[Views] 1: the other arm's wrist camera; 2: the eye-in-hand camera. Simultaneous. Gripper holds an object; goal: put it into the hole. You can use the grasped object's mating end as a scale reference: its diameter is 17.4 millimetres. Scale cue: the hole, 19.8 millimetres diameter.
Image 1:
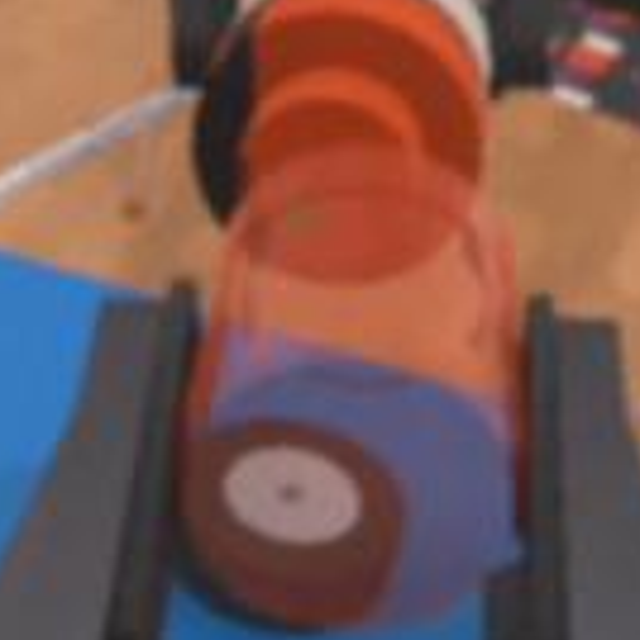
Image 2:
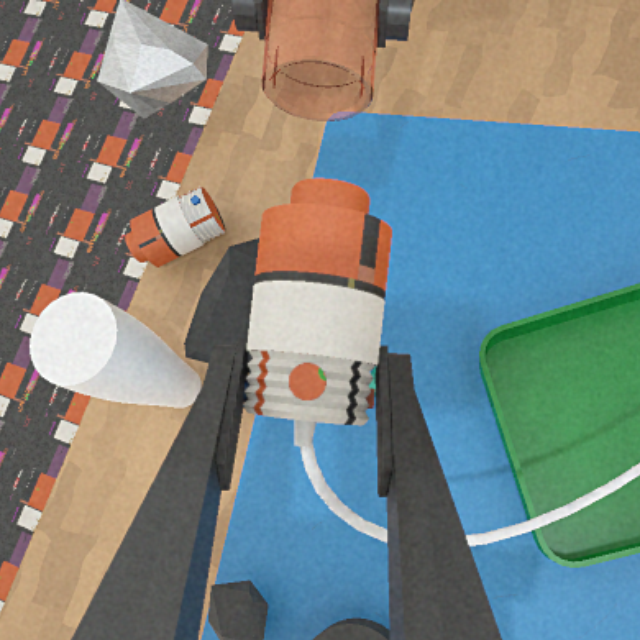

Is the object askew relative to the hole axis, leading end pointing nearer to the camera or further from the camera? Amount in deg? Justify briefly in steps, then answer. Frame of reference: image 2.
If it were straight, the object would be seen about 67° from end-on
It's seen about 72° from end-on
Its back end leans 72 - 67 = 5° further from the camera, so its leading end points nearer to the camera
Answer: nearer, 5 degrees
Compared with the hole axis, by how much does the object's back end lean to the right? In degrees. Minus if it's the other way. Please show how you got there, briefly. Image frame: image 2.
Leading end at (331, 192)
50 mm back along its center line: (305, 418)
If it were straight, that would be at (314, 419)
The difference has a component of 8.6 px to the left
At about 4.65 px/mm, that's 8.6 / 4.65 = 1.8 mm
Its back end leans asin(1.8 / 50) = 2° that way, so its leading end points to the right
Answer: -2
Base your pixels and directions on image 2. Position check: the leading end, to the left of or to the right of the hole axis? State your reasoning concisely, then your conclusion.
Leading end at (331, 192), hole at (317, 93)
Gap along the axis ≈ 21.7 mm
Pushed straight in, it lands at (338, 98)
Its miss has a component of 21.0 px to the right
Scale that way ≈ 4.52 px/mm
Offset = 21.0 / 4.52 = 4.6 mm
Answer: right
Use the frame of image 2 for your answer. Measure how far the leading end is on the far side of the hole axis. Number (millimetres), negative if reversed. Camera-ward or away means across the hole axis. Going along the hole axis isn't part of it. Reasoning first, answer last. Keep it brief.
Image 2: leading end at (331, 192), hole at (317, 93)
Image 1: leading end at (328, 181), hole at (367, 277)
Let g be the gap along the axis, d the offset away from image 2's camera, and s the offset to the right in image 2
s ≈ 4.6 mm
In image 2 it looks 19.3 mm out along the axis: 0.86 g + 0.51 d - 0.01 s = 19.3
In image 1 it looks 8.8 mm out along the axis: 0.48 g - 0.87 d - 0.11 s = 8.8
Solving: g = 21.7 mm, d = 1.3 mm
Answer: 1.3
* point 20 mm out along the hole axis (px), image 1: (376, 174)
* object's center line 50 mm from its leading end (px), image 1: (370, 28)
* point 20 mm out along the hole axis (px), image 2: (310, 180)
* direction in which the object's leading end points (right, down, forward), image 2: [0.11, -0.99, 0.02]
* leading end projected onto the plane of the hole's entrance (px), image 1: (313, 292)
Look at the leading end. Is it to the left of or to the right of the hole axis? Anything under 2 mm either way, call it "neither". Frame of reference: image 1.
left
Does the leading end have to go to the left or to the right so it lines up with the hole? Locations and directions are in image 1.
right
